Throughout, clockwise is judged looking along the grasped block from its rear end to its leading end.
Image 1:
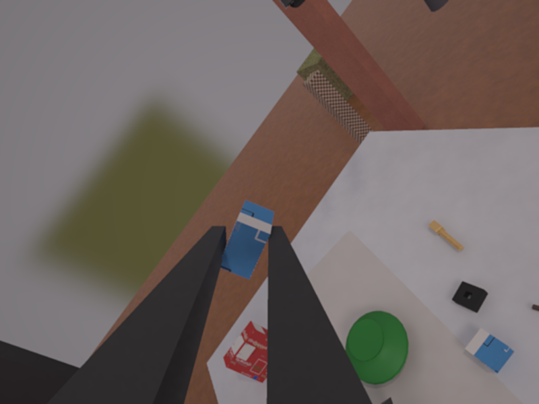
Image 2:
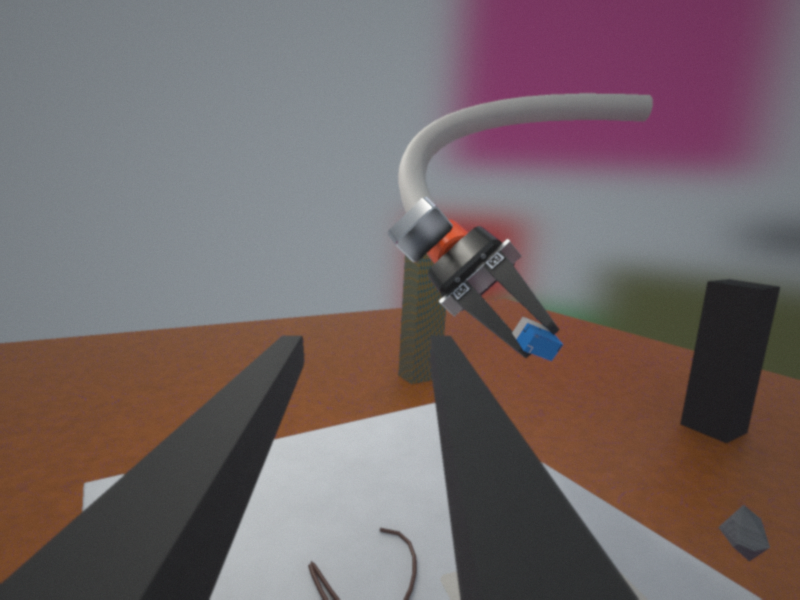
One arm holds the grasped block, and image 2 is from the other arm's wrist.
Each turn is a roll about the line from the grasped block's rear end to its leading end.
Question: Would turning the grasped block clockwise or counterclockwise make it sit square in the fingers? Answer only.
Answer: counterclockwise
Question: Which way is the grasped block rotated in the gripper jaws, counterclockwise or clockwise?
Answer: clockwise
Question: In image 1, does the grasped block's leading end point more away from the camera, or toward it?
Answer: away
